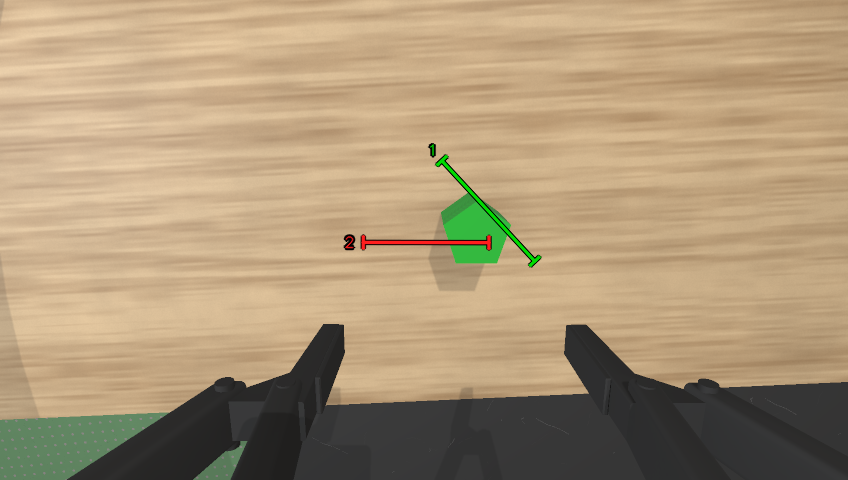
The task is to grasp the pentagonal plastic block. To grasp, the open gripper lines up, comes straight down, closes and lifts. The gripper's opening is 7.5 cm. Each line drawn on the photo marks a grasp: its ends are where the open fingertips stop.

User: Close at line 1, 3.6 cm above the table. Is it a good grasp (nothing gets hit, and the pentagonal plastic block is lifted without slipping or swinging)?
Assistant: Yes
